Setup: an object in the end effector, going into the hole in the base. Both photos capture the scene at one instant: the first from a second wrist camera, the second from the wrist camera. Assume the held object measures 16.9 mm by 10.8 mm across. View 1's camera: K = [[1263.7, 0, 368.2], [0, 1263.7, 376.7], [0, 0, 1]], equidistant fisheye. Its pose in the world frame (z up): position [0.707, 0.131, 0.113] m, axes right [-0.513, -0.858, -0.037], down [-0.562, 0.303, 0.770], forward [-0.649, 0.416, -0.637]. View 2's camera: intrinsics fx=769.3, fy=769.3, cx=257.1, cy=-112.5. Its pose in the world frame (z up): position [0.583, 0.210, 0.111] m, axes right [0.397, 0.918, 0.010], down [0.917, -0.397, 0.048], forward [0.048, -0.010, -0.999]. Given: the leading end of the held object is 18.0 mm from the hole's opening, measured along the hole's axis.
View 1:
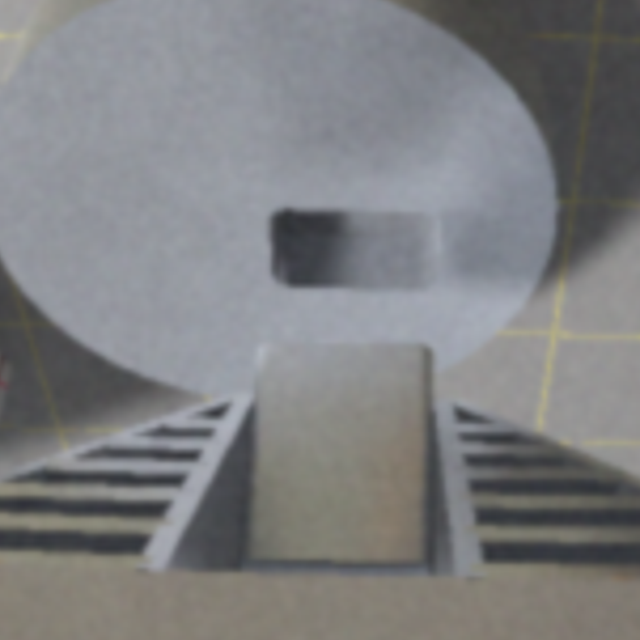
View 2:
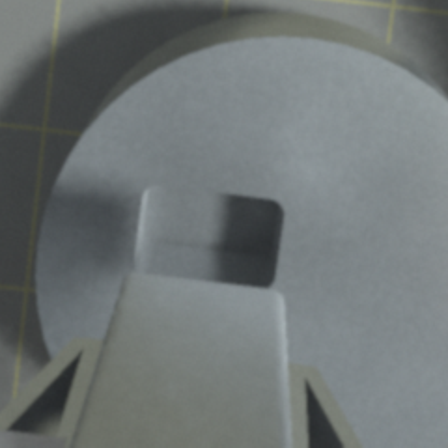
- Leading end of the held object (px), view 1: (346,375)
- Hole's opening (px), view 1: (353,251)
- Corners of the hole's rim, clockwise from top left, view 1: (267,208), (440,213), (435,291), (273,286)
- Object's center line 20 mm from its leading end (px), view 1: (338,548)
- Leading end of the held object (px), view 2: (198,329)
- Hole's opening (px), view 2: (209,237)
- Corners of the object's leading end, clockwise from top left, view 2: (123,269), (285,289), (272,389), (111,369)
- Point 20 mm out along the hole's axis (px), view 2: (198,336)
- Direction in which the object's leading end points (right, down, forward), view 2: [0.00, -0.05, 1.00]
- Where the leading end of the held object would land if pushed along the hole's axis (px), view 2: (207,241)
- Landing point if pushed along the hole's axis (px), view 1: (354,247)
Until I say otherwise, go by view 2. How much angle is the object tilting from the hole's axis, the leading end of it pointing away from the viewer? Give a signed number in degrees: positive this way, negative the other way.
0.0
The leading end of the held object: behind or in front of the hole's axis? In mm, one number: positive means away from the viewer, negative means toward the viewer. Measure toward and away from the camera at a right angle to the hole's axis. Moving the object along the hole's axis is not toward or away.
0.5
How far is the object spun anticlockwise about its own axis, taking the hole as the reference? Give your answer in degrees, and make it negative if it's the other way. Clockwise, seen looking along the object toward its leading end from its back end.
0.7
